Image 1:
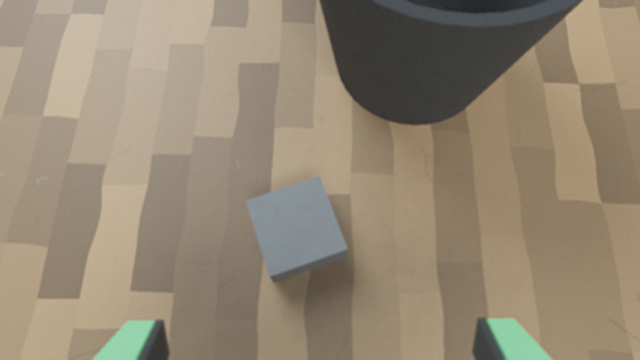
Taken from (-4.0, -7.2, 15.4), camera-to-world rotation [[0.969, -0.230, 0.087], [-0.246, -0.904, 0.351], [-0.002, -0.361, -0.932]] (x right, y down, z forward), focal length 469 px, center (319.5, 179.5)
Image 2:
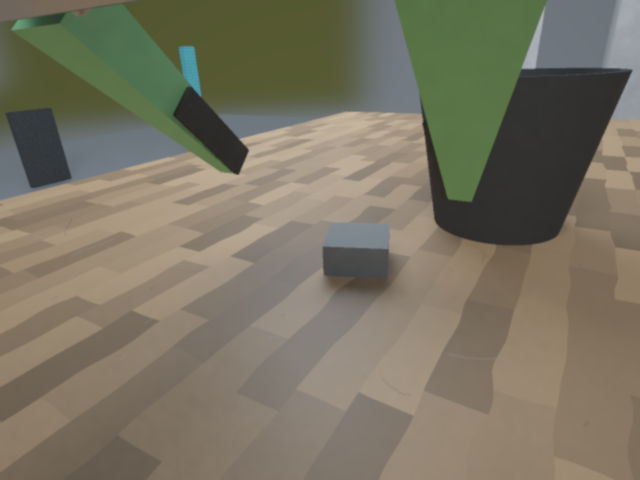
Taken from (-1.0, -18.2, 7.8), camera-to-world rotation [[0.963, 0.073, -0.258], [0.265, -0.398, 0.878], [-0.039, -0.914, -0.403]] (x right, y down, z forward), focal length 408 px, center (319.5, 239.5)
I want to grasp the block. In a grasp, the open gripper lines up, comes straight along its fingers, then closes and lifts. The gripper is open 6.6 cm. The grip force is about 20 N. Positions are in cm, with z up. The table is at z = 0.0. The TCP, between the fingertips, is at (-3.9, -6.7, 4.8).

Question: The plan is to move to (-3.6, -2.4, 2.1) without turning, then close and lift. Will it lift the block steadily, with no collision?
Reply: No.

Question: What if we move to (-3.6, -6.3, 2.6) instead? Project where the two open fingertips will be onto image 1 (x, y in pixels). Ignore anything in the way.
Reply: (204, 320) and (455, 318)
